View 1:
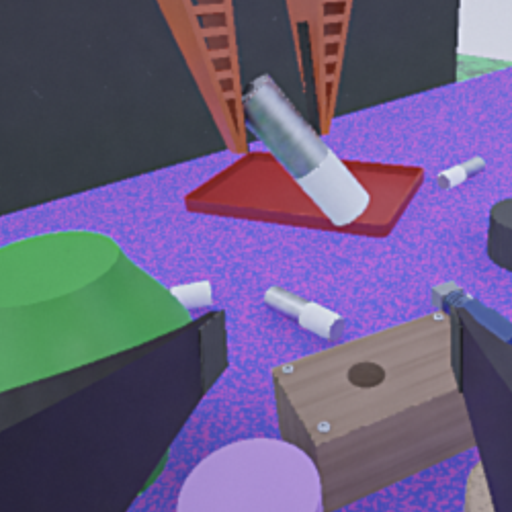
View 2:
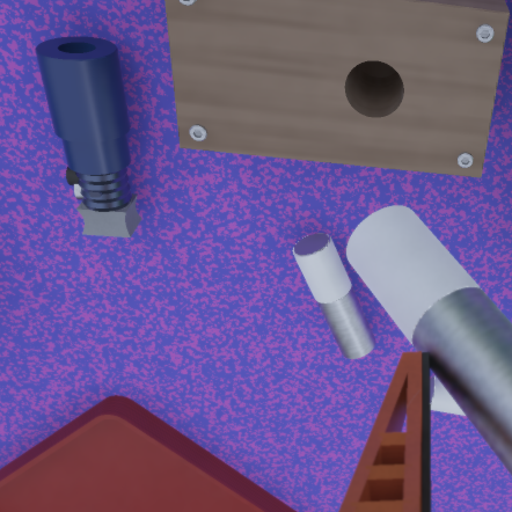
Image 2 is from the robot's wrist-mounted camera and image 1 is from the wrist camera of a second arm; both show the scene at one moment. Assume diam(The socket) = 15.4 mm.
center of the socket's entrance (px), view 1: [366, 374]
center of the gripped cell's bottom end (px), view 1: [351, 209]
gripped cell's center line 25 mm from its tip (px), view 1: [303, 154]
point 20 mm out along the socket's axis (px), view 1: [364, 333]
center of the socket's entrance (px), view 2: [374, 89]
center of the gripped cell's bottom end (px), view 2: [381, 236]
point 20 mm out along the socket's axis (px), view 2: [371, 120]
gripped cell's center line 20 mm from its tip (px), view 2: [444, 313]
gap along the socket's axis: 73 mm
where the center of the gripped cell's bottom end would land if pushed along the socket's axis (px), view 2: [391, 86]
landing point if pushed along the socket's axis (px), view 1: [358, 380]

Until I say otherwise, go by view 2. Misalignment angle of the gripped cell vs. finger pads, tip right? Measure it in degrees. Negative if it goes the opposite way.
-32.4

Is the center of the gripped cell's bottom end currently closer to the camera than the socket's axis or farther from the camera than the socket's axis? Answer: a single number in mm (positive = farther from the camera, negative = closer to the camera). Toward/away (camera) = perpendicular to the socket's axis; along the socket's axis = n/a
-1

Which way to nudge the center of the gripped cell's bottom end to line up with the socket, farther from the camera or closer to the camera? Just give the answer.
farther

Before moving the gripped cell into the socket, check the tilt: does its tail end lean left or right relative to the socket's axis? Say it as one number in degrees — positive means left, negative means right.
-33.4

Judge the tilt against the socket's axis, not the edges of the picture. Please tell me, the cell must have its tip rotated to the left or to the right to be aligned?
To the right.

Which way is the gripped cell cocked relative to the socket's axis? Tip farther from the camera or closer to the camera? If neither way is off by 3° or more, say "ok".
closer

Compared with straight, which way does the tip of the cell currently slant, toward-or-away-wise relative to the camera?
Toward the camera

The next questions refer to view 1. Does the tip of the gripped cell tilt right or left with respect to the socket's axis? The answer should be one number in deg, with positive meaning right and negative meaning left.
+34.3

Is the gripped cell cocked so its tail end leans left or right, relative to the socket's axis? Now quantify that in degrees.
34.3° left

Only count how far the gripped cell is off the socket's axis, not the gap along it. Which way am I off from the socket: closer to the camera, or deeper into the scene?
Closer to the camera.

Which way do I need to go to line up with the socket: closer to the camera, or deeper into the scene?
Deeper into the scene.
